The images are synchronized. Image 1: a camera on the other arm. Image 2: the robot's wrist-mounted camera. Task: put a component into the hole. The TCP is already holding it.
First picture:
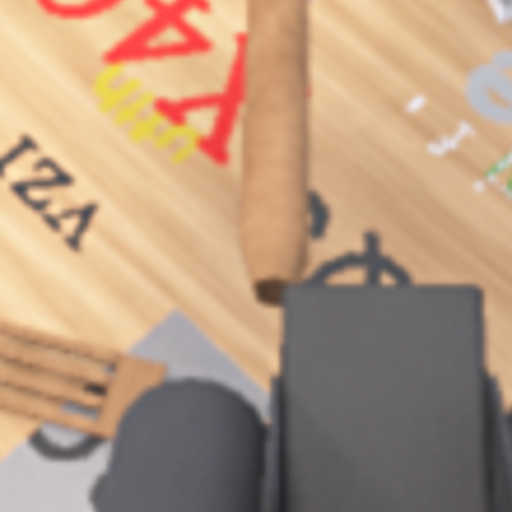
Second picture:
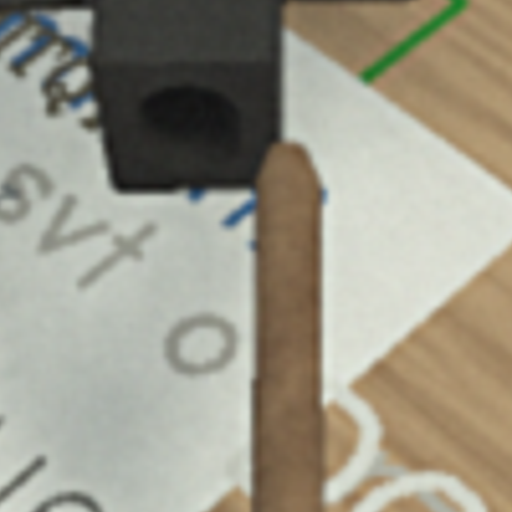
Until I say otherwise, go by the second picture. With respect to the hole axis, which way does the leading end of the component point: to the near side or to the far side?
near side
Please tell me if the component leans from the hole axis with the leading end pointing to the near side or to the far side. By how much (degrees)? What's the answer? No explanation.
2 degrees to the near side
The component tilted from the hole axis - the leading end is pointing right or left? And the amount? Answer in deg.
0 degrees
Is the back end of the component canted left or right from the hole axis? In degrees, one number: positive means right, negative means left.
0
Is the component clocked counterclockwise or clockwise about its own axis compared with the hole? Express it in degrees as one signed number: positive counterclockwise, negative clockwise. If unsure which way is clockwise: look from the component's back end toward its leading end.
-4
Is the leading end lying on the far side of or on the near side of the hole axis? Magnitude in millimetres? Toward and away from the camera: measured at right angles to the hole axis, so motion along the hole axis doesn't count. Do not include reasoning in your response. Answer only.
0.7 mm to the near side
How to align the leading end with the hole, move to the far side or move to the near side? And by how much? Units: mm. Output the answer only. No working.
0.7 mm to the far side
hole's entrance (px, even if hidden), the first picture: (379, 331)
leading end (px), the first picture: (274, 292)
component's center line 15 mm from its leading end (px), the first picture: (276, 141)
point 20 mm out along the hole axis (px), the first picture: (375, 124)
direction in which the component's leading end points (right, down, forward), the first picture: [0.00, 0.85, -0.52]
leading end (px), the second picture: (288, 158)
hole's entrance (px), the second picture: (188, 130)
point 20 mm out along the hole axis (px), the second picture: (180, 317)
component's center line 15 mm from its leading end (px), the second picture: (287, 304)
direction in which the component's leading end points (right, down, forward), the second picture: [0.02, -0.94, 0.33]
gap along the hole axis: 3.6 mm
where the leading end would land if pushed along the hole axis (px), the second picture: (288, 127)
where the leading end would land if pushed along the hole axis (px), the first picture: (273, 331)
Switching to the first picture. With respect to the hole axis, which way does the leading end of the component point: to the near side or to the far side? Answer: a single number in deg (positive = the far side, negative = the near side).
-2
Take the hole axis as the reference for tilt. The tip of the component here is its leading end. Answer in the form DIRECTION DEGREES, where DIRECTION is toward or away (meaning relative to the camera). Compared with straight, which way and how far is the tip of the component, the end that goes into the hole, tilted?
toward 2
